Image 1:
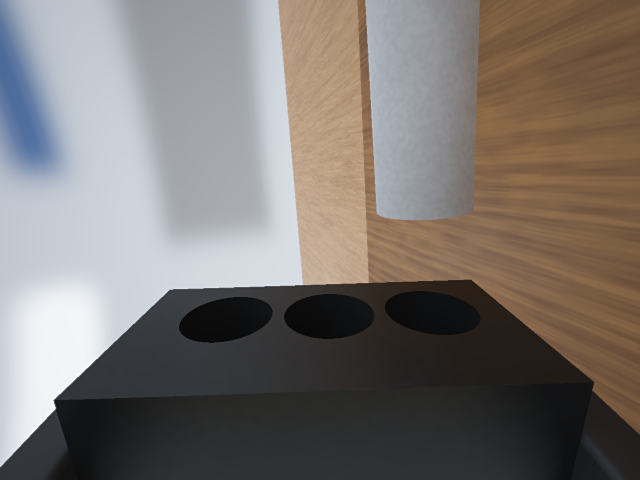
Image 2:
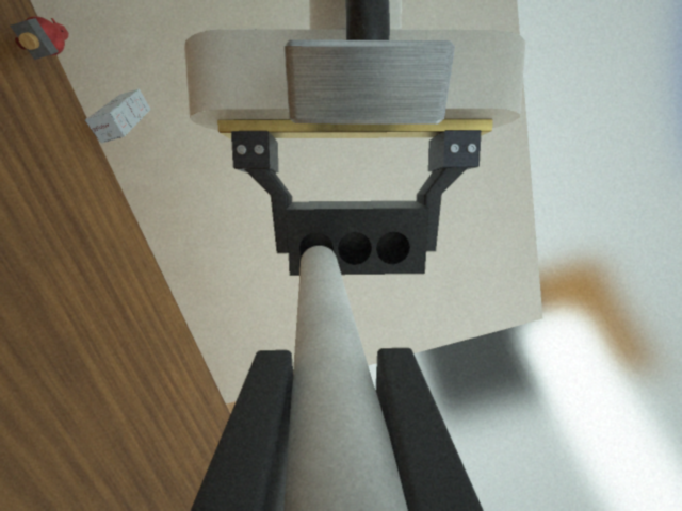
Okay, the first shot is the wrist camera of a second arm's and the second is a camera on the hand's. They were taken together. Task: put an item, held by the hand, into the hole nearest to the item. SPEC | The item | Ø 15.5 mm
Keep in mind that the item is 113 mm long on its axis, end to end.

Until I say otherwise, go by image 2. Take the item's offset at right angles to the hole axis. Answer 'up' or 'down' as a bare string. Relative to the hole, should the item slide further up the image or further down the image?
up
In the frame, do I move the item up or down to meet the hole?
up
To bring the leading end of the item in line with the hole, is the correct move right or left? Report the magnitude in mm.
1.8 mm left
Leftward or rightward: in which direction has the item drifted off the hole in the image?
Rightward
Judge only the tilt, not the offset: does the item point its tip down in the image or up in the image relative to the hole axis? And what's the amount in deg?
0 deg
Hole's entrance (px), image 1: [430, 310]
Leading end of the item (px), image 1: [423, 209]
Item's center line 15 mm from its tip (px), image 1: [421, 115]
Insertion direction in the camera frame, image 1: [0.03, 0.96, 0.27]
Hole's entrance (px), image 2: [316, 249]
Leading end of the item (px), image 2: [318, 263]
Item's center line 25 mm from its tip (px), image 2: [321, 284]
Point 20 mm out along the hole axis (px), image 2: [314, 261]
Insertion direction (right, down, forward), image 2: [-0.02, -0.27, 0.96]
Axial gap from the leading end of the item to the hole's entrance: 18.0 mm
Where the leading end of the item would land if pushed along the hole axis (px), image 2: [320, 252]
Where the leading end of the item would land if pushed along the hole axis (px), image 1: [417, 305]
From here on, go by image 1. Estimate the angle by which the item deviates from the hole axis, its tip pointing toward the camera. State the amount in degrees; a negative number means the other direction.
-1
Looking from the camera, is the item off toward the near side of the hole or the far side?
Far side
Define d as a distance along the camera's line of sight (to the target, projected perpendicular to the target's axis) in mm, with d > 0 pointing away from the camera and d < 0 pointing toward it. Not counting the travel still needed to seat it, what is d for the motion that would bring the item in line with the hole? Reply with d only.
-1.0
